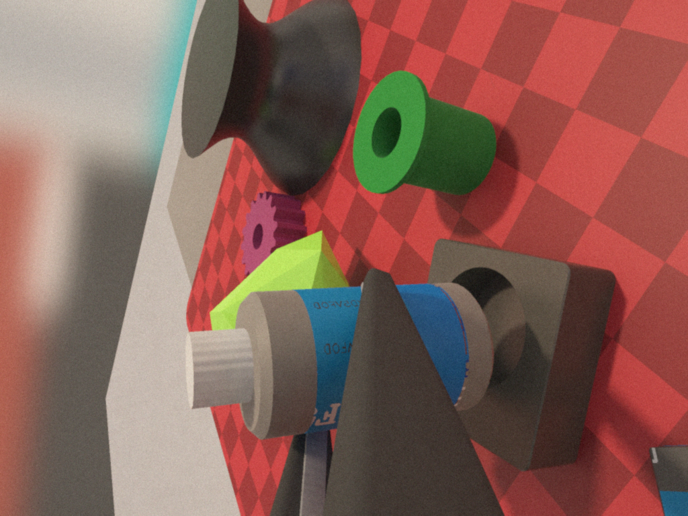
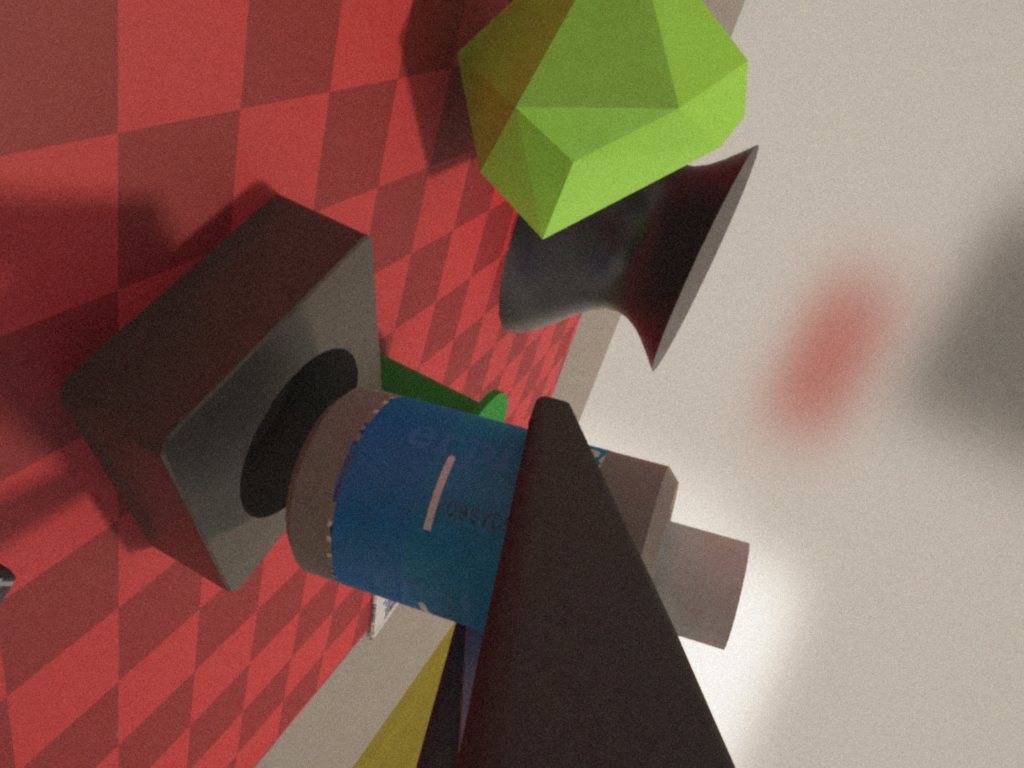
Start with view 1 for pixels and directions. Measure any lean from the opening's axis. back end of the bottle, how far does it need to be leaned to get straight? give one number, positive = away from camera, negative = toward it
-10°
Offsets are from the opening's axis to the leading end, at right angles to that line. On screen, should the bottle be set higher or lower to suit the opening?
higher
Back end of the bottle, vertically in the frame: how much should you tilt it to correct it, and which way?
6°, up
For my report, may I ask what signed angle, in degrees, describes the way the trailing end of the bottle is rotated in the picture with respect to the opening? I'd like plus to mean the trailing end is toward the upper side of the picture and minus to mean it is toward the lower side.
-6°
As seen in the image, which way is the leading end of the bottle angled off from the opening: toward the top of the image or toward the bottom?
top
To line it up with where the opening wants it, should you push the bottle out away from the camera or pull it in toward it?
Push out
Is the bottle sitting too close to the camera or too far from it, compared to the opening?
Too close
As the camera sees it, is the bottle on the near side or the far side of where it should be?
the near side
